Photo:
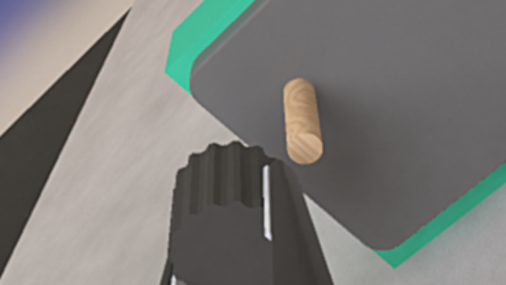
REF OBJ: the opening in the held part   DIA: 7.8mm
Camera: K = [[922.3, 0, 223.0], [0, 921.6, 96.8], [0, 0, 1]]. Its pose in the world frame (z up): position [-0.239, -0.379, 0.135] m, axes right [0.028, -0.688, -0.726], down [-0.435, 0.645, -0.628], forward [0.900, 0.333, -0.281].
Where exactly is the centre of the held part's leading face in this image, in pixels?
(231, 190)
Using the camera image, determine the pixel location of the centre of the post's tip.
(305, 148)
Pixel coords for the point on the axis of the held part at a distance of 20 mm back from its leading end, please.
(231, 246)
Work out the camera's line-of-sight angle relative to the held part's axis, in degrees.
34 degrees
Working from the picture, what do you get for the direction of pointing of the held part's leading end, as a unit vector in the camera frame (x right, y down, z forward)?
[0.00, -0.47, 0.88]
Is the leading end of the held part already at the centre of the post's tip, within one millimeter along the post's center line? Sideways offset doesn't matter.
yes
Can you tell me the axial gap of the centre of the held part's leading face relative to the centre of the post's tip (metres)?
0.0007 m
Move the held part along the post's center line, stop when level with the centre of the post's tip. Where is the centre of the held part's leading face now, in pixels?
(231, 188)
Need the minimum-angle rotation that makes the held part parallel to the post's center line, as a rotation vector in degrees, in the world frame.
[0, 3, 1]
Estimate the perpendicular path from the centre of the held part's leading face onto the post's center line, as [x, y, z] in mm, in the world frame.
[0.0, -18.1, -4.4]
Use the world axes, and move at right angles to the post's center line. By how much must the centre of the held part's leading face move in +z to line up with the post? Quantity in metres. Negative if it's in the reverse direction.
-0.0044
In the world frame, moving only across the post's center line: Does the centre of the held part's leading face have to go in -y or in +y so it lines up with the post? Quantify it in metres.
-y, 0.0181 m
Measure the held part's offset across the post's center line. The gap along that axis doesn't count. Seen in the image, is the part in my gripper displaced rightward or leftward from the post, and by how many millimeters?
Leftward, 16.1 mm
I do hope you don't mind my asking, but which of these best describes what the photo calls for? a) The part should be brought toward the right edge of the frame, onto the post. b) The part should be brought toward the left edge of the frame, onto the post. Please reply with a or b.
a
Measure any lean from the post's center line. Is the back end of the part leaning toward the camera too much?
No
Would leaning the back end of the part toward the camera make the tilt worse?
No
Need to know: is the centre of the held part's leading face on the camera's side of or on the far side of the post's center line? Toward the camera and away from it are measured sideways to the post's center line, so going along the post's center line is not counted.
far side
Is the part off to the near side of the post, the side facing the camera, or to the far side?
far
